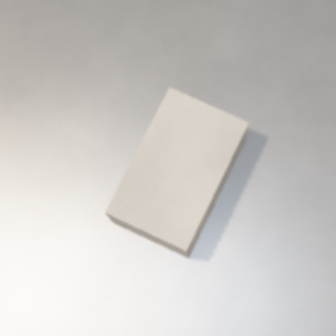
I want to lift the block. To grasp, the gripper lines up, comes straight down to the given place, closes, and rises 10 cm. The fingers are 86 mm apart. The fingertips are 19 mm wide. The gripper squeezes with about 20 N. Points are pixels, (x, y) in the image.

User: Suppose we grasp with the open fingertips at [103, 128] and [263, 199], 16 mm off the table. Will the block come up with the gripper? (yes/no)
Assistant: yes
